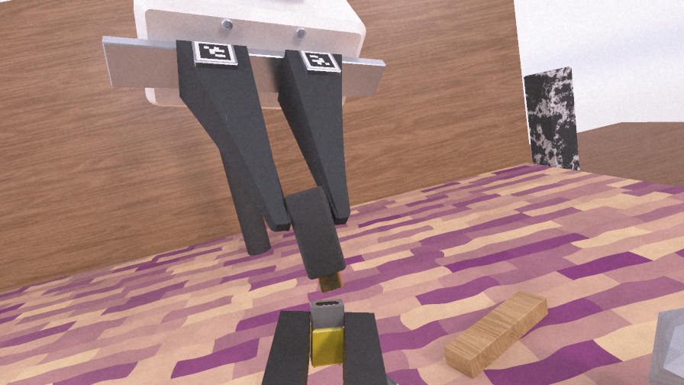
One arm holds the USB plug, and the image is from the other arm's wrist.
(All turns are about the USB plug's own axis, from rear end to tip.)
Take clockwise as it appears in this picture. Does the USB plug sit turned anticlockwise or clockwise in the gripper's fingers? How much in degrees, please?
Clockwise, 17°
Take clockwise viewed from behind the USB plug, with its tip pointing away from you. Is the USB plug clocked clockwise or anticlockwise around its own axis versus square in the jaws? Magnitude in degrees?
Clockwise, 17°
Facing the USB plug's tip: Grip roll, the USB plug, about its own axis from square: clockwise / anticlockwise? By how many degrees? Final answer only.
Anticlockwise, 17°
